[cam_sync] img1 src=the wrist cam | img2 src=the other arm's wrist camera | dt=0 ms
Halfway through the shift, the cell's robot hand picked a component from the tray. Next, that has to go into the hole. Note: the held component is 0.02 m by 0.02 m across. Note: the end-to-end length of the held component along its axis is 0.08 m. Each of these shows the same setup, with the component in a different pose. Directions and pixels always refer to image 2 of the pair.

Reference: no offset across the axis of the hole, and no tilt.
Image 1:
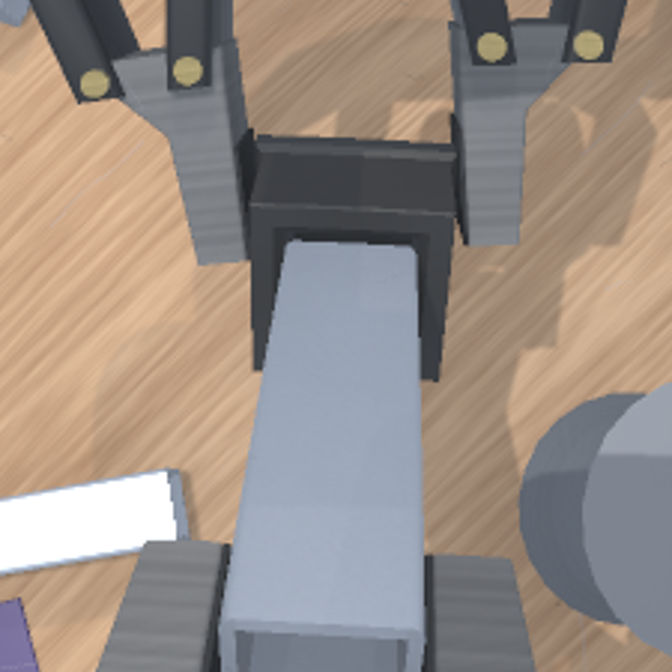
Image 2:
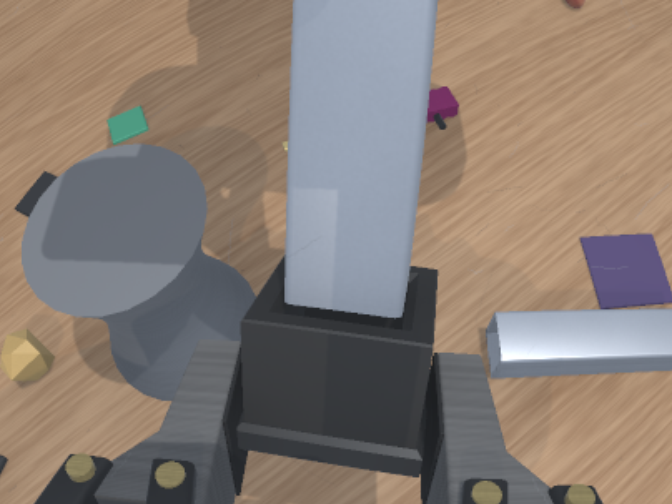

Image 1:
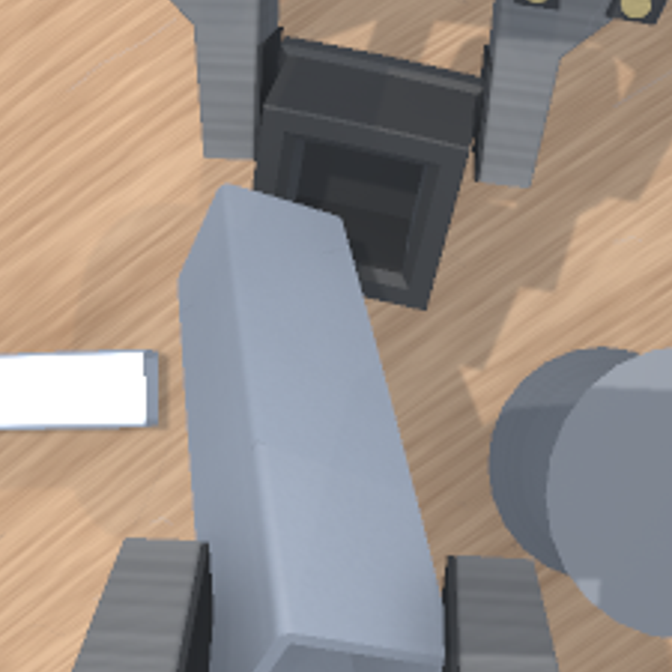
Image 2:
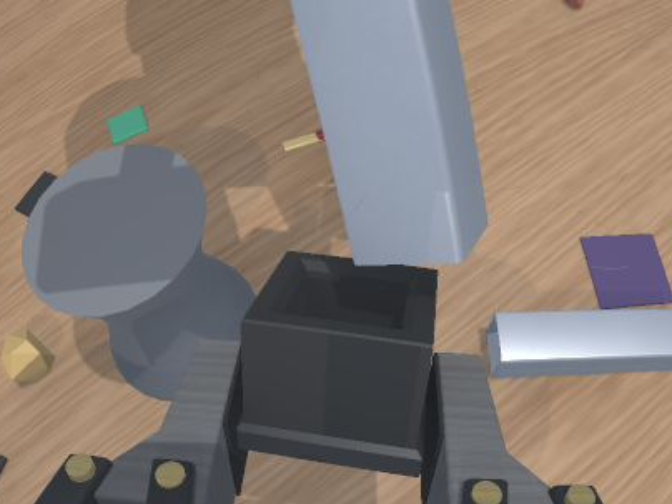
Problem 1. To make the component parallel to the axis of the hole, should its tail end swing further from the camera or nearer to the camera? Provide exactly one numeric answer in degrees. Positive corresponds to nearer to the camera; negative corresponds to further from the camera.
+1
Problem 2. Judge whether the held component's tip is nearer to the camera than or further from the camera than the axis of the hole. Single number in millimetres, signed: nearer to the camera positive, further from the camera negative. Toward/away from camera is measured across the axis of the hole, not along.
-4.1

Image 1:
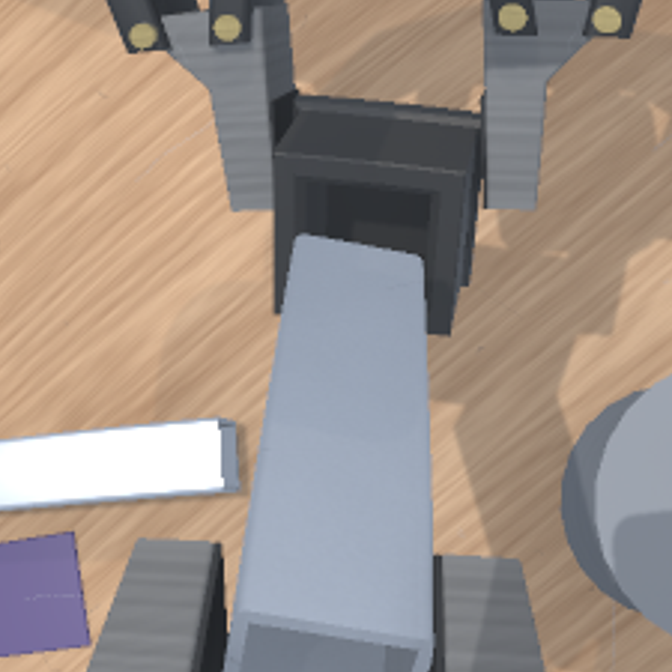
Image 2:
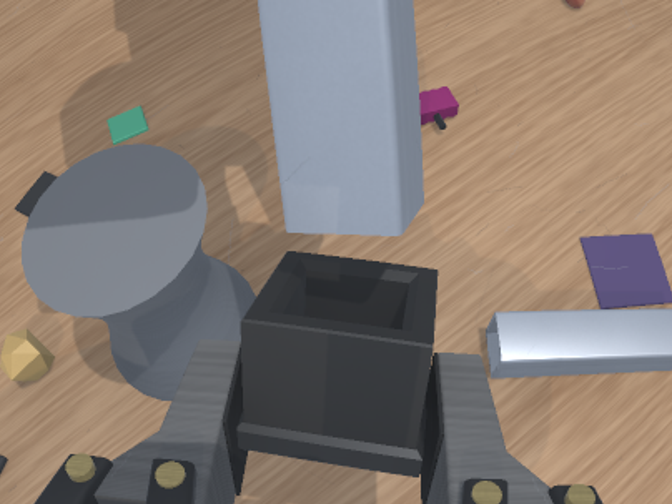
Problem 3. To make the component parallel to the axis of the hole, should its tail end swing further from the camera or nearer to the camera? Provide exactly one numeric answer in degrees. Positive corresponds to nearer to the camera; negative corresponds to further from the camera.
+1
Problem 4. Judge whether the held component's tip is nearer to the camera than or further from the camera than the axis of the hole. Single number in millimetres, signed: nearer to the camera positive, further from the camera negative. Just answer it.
-2.7

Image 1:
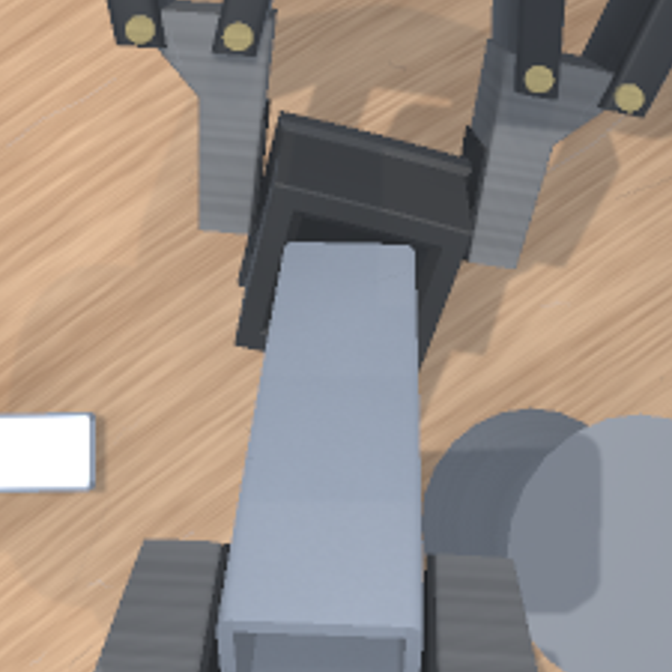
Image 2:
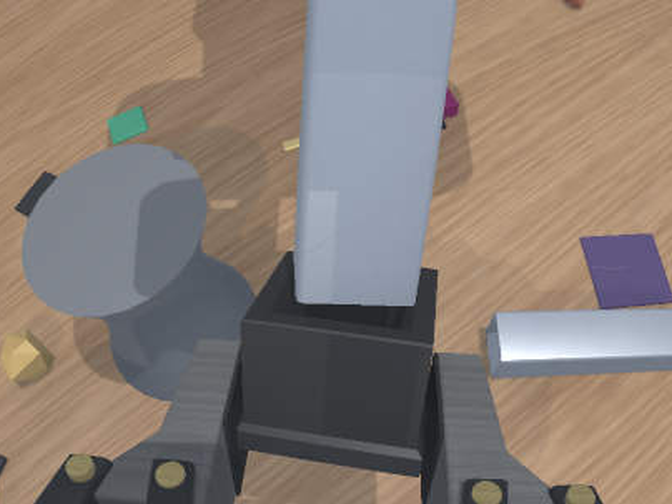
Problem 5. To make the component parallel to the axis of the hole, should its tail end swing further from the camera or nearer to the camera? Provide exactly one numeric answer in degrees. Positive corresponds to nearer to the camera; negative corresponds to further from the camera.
-2
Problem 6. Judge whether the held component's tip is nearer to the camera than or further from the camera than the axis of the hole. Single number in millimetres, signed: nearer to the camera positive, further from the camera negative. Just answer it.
0.0
